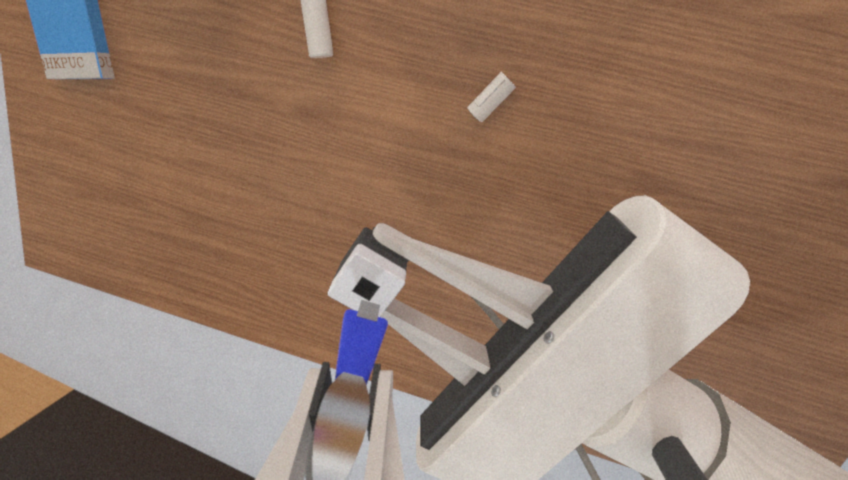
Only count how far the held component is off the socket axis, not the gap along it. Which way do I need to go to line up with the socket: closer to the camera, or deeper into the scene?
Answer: Closer to the camera.
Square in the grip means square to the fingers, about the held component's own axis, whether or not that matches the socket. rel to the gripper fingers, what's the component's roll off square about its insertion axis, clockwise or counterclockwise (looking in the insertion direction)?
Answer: clockwise
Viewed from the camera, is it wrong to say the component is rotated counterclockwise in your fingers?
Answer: Yes
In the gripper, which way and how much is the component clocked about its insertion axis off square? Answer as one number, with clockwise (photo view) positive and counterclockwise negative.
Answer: 16°
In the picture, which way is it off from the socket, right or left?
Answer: right
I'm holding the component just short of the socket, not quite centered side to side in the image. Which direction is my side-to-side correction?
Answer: Leftward.
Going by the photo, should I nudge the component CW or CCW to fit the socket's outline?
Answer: Nudge it 16° CW.
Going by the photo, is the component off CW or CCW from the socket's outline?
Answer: It's off 16° CCW.
